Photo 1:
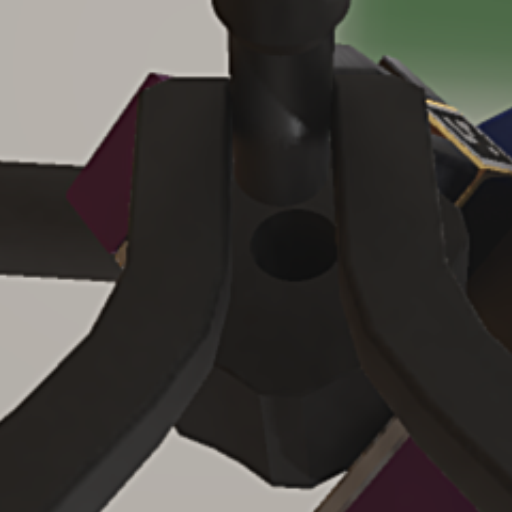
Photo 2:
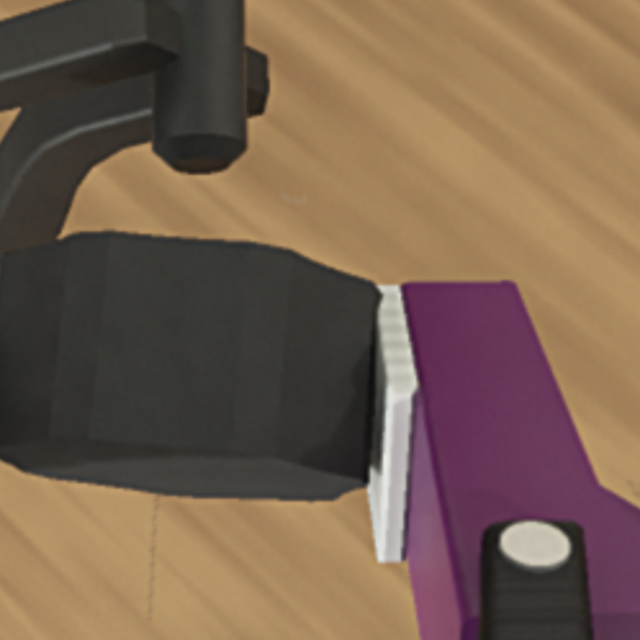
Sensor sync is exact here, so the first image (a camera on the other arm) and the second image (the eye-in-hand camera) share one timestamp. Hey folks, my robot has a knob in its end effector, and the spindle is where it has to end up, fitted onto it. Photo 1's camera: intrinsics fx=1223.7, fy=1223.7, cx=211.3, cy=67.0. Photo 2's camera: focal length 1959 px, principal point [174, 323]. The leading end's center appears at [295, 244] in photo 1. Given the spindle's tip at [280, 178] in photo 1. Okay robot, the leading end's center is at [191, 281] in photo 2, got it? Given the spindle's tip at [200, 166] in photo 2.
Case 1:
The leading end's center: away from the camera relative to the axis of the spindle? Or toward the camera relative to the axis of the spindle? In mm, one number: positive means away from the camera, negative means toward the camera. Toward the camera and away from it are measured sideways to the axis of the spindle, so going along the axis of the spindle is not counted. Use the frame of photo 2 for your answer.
-1
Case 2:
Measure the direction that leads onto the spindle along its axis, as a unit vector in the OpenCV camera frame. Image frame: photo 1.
[-0.04, -0.66, -0.75]
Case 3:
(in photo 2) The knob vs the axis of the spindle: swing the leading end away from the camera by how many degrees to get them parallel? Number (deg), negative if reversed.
0.2
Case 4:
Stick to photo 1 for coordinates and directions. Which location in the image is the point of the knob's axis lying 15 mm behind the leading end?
[303, 335]
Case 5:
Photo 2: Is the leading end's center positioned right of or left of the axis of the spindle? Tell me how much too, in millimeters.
Left, 1 mm
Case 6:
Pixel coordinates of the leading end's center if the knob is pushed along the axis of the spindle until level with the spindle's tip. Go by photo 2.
[189, 162]
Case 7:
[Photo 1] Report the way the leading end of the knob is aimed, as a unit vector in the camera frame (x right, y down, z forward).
[-0.10, -0.72, -0.68]
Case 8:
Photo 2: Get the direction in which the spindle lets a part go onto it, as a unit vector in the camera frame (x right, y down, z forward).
[-0.01, -0.98, 0.21]
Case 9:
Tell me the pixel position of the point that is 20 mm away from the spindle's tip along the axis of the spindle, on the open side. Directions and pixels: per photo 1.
[281, 296]
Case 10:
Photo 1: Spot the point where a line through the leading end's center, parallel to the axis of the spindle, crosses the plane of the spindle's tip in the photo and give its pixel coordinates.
[296, 179]
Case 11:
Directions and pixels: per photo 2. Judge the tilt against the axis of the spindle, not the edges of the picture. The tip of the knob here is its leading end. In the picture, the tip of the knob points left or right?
right
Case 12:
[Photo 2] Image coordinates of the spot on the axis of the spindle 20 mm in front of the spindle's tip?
[203, 396]
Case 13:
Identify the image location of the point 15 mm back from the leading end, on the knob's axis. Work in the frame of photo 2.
[174, 457]
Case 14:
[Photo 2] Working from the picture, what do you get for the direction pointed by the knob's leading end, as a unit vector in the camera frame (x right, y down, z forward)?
[0.10, -0.97, 0.21]
